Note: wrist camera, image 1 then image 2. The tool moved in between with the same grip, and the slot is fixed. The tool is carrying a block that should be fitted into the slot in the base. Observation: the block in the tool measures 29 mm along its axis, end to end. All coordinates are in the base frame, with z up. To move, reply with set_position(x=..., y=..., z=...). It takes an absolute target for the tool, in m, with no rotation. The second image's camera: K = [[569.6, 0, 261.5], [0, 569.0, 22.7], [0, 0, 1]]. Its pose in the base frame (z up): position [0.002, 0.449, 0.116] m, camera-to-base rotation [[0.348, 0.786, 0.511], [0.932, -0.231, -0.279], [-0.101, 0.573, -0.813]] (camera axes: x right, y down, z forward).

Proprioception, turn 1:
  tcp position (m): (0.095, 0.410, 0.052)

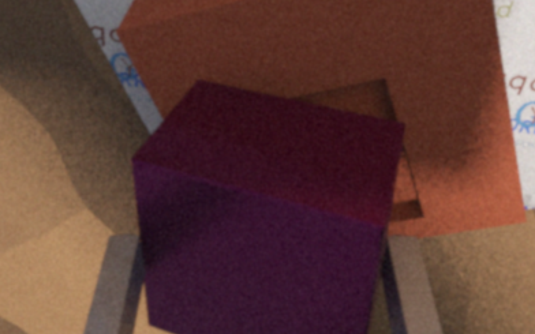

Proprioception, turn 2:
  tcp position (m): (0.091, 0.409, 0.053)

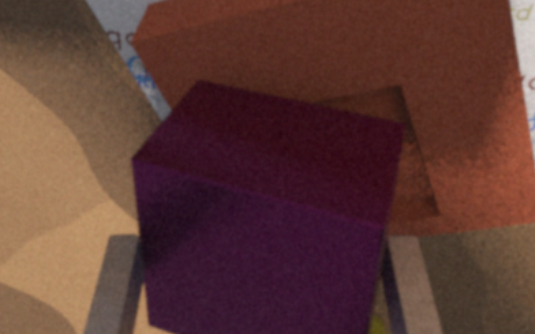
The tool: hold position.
set_position(x=0.091, y=0.409, z=0.053)
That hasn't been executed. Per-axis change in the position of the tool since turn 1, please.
(-0.004, -0.001, 0.001)
